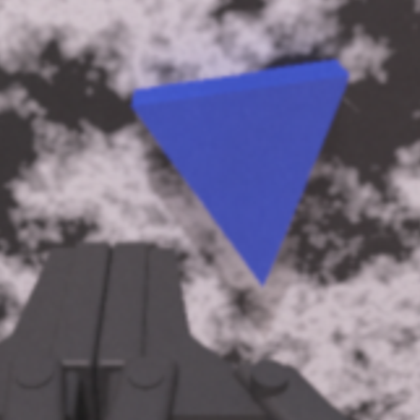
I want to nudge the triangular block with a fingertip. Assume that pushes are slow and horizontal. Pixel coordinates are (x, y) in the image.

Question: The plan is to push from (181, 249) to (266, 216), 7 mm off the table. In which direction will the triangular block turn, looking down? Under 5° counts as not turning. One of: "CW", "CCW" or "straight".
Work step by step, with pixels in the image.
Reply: In the image, it goes mostly right.
The center of mass is at (245, 151).
The push's line passes below the center of mass.
Pushing right, below the center of mass, turns it counterclockwise.
Answer: CCW
